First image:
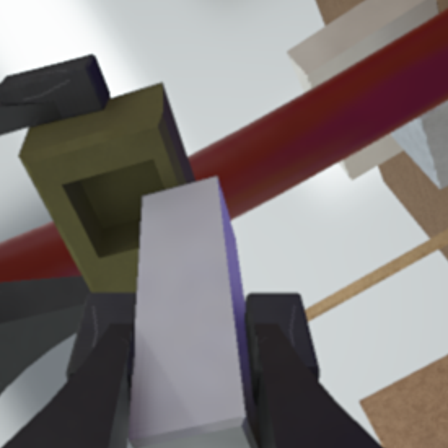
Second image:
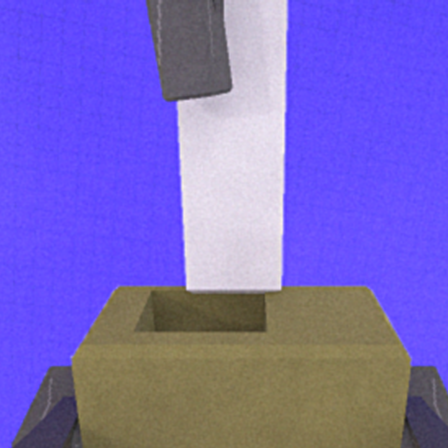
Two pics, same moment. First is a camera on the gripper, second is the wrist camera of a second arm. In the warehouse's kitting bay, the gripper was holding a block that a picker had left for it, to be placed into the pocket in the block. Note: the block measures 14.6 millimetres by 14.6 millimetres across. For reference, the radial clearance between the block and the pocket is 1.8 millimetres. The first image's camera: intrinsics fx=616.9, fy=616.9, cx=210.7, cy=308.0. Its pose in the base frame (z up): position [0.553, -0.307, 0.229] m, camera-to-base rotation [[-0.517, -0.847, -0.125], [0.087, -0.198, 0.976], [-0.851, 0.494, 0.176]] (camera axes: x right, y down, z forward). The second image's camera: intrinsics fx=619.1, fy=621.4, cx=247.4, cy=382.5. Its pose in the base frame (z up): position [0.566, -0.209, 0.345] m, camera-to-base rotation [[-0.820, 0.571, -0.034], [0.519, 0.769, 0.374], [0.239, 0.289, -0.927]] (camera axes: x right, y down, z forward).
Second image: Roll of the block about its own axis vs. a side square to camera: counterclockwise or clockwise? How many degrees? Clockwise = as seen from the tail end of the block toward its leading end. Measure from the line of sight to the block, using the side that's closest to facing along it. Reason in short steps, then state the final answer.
Across its leading end, its midline runs from (195, 280) to (274, 280)
Square to the camera, that would run from (195, 280) to (274, 279)
So it's rolled about 1° clockwise
Answer: 1 degree clockwise
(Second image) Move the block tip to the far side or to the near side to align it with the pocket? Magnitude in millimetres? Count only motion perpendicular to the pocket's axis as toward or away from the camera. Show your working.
The second image: leading end at (235, 280), pocket at (204, 309)
The first image: leading end at (190, 215), pocket at (124, 211)
Let g be the gap along the axis, d the offset away from the second image's camera, and s the offset to the right in the second image
s ≈ 4.9 mm
In the second image it looks 4.7 mm out along the axis: 0.94 g + 0.33 d - 0.01 s = 4.7
In the first image it looks 12.9 mm across the axis (right is positive): 0.88 d + 0.47 s = 12.9
Solving: g = 0.8 mm, d = 12.0 mm
Answer: 12.0 mm to the near side
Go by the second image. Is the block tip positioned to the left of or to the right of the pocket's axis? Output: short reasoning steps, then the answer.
Leading end at (235, 280), pocket at (204, 309)
Gap along the axis ≈ 0.8 mm
Pushed straight in, it lands at (235, 284)
Its miss has a component of 31.0 px right
Scale that way ≈ 6.35 px/mm
Offset = 31.0 / 6.35 = 4.9 mm
Answer: Right
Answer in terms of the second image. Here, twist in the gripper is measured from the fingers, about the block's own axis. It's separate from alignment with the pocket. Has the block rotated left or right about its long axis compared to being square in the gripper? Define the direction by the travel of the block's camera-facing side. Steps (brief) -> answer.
Across its leading end, its midline runs from (195, 280) to (274, 280)
Square in the fingers, that would run from (197, 277) to (273, 283)
So it's rolled about 16° right
Answer: Right
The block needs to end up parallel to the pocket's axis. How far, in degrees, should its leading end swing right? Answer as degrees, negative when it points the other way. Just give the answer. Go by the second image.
0
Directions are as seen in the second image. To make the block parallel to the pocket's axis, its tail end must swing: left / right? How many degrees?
0 degrees
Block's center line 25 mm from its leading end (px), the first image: (194, 298)
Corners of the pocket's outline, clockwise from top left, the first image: (61, 184), (153, 158), (182, 236), (98, 258)
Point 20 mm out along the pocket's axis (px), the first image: (118, 275)
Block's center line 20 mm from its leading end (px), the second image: (233, 151)
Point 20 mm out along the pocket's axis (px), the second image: (199, 167)
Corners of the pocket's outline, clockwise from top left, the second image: (151, 290), (264, 290), (267, 332), (132, 332)
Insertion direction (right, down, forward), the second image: [0.00, 0.90, 0.44]
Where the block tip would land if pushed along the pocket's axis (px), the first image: (190, 213)
